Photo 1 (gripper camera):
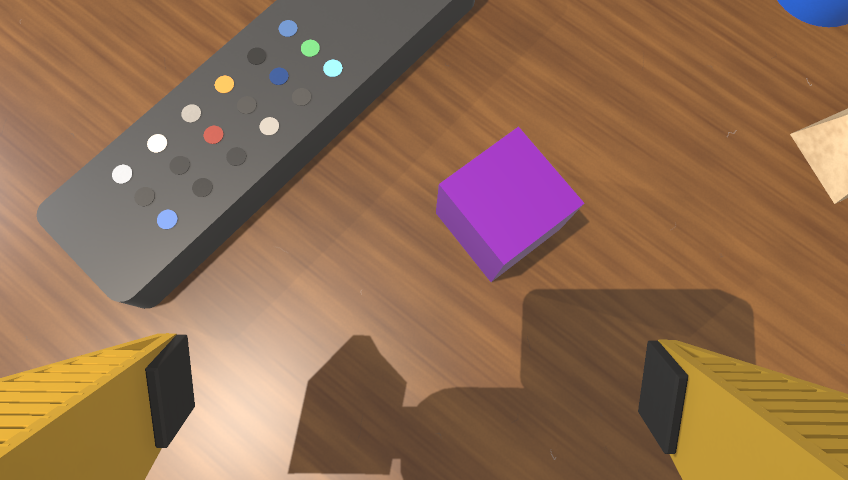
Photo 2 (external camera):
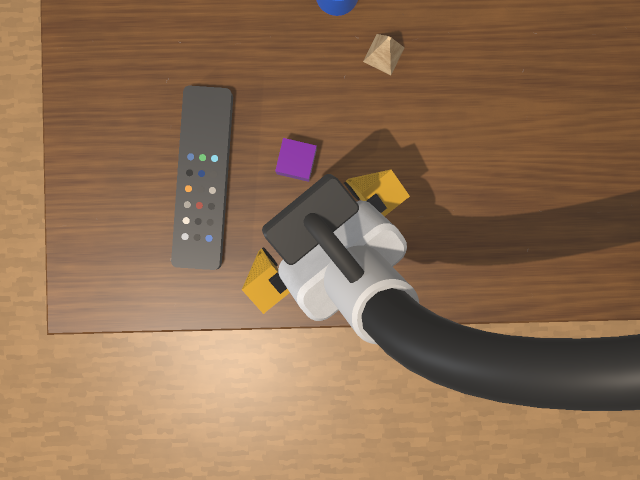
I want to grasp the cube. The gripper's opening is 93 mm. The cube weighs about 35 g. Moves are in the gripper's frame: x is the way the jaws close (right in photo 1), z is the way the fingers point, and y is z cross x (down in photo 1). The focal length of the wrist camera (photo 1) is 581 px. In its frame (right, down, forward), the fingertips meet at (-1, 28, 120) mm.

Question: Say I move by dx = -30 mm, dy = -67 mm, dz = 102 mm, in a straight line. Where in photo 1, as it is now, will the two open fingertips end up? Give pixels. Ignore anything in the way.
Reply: (199, 44) and (470, 49)

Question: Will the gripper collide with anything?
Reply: No

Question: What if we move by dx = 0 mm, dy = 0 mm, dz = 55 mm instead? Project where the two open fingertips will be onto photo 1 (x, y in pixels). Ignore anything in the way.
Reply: (262, 278) and (575, 282)

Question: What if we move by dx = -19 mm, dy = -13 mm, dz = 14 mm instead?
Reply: (125, 284) and (542, 289)
